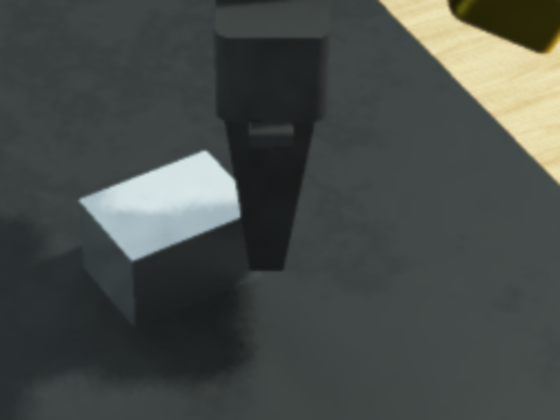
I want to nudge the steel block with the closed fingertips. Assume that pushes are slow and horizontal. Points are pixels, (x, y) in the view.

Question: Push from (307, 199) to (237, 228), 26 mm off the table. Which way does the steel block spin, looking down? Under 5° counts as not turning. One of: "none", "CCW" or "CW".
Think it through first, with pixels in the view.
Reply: In the view, it goes mostly left.
The center of mass is at (170, 238). Projected to the push's height, it's at (170, 219).
The push's line passes below the center of mass.
Pushing left, below the center of mass, turns it clockwise.
Answer: CW
